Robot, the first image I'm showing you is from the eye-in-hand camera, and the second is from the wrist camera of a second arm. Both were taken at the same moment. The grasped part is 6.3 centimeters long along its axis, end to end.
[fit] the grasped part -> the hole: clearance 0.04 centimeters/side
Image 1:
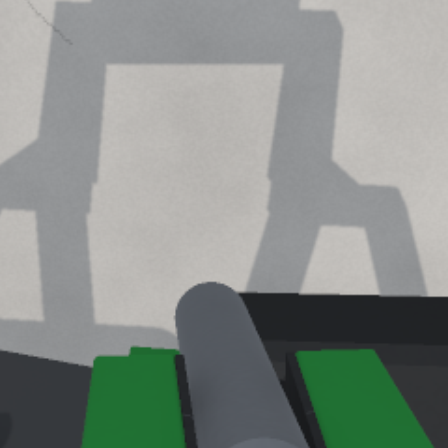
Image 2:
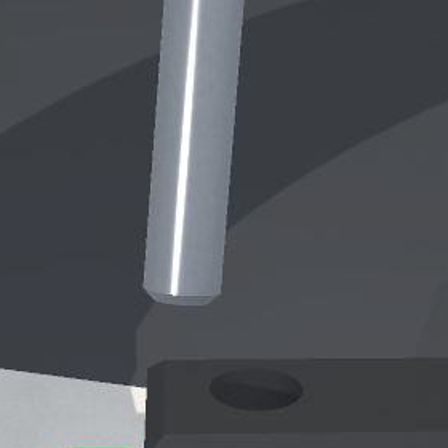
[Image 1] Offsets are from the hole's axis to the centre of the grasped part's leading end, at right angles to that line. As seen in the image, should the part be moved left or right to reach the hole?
Right
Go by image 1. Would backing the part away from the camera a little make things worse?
No
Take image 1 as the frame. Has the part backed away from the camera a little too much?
No
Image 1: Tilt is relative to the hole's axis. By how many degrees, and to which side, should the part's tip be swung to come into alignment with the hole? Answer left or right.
5 degrees, right
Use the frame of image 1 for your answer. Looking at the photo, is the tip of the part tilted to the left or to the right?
To the left.
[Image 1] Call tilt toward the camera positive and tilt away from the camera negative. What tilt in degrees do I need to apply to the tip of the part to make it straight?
+13°
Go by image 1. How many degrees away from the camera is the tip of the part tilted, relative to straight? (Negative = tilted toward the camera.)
13°
